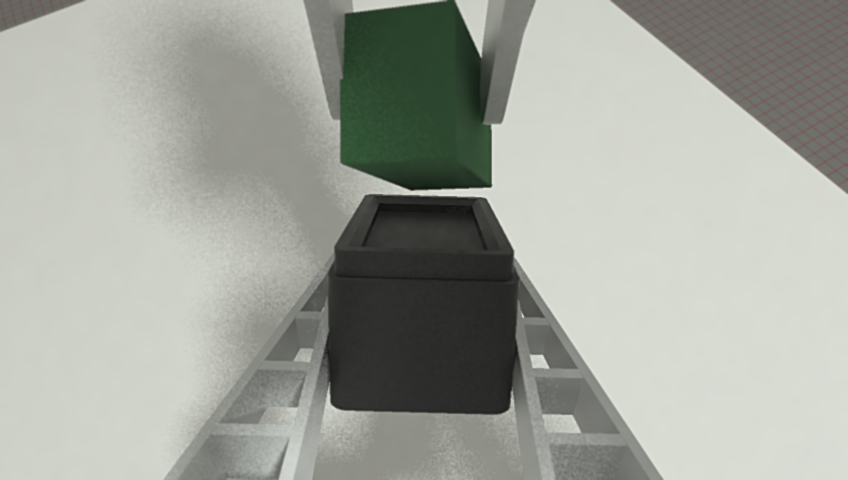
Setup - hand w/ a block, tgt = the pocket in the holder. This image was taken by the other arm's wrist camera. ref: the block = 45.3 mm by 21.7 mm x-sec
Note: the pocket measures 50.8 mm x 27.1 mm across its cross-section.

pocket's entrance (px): [425, 217]
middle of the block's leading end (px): [428, 178]
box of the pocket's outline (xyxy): [357, 197, 491, 247]
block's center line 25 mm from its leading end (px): [427, 64]
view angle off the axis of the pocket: 77°
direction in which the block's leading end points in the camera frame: [0.01, 1.00, -0.02]
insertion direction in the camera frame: [-0.03, 0.96, 0.27]
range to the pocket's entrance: 13.6 cm
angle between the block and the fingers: 63°
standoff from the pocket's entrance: 12.2 mm
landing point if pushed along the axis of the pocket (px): [426, 232]
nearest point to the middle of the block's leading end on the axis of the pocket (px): [426, 169]
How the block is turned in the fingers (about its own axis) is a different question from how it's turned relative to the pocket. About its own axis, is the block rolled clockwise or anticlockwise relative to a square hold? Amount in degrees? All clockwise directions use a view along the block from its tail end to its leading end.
clockwise, 15°
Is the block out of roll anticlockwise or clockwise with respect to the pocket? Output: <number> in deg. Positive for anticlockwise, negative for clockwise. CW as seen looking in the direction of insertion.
-15
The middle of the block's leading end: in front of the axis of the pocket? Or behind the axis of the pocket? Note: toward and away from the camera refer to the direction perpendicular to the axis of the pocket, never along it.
in front
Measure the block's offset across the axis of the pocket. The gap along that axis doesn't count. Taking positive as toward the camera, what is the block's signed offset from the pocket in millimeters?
+14.1 mm
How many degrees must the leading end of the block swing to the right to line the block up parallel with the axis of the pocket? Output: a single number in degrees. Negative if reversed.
-2
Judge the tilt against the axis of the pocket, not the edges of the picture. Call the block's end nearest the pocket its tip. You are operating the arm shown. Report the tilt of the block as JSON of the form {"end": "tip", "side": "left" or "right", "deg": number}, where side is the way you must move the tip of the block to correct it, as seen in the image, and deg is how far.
{"end": "tip", "side": "left", "deg": 2}
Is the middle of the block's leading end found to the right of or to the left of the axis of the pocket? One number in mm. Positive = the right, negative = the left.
+0.5
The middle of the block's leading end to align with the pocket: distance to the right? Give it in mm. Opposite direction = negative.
-0.5
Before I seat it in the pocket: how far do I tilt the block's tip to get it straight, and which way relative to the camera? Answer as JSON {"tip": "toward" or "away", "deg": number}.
{"tip": "away", "deg": 17}
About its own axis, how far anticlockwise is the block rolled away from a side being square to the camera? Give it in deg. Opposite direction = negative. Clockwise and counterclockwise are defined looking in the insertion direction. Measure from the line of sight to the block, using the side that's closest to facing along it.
-14
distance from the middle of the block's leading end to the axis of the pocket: 14.1 mm
